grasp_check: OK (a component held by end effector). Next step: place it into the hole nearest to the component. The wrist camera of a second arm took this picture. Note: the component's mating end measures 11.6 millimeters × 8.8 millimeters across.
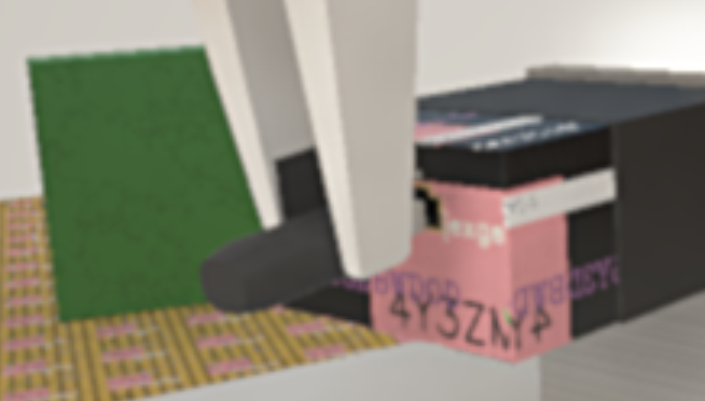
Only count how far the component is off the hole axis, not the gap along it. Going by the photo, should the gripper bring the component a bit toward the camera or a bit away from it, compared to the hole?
A bit away from the camera, 5 mm.

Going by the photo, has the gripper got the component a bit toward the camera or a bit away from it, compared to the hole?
A bit toward the camera, 5 mm.

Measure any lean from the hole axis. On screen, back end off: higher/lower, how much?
Lower, 6°
